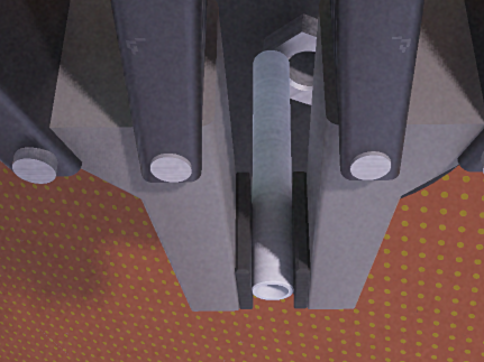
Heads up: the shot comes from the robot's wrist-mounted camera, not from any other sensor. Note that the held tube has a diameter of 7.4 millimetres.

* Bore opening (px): (308, 71)
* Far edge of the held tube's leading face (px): (270, 77)
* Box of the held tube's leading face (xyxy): [253, 50, 289, 77]
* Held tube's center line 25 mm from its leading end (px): (271, 162)
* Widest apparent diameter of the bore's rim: 46 px
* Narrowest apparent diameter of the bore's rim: 35 px
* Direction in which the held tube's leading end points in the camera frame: [-0.02, -0.92, 0.40]
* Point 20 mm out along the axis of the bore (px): (304, 147)
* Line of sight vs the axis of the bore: 45 degrees
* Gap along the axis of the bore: 2.2 mm
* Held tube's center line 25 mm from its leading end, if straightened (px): (262, 162)
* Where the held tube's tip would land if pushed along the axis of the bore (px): (271, 56)
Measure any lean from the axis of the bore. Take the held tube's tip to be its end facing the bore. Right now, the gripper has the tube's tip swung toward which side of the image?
Left
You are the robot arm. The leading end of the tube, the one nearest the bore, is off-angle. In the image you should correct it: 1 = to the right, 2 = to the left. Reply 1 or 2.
1
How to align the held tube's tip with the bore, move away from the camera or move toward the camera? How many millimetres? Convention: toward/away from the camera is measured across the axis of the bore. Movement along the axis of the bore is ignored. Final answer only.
3.3 mm away
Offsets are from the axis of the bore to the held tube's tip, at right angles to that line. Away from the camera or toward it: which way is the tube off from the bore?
toward
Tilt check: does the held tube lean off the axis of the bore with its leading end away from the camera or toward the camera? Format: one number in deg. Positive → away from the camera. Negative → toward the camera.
1
